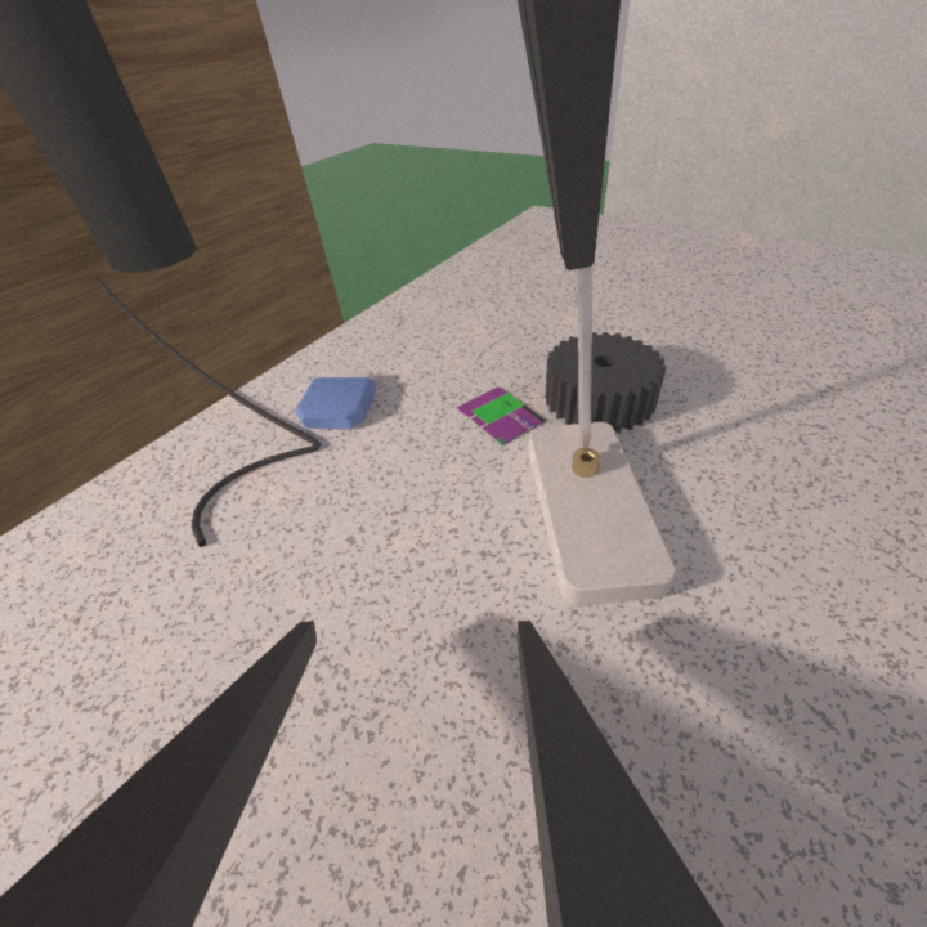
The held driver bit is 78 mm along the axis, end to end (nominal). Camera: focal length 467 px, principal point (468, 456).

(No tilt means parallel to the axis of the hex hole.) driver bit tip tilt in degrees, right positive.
6
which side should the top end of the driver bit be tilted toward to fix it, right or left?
right
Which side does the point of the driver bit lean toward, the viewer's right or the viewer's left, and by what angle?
The viewer's right, 6°
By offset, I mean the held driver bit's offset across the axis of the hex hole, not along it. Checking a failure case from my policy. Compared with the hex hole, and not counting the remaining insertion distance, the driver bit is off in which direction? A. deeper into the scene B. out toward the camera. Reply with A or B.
A
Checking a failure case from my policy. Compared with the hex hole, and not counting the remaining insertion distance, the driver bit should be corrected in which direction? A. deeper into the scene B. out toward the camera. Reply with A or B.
B
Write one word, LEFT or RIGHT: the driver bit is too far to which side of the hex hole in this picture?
LEFT
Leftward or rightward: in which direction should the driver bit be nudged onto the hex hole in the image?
Rightward
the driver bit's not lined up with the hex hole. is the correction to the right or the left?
to the right
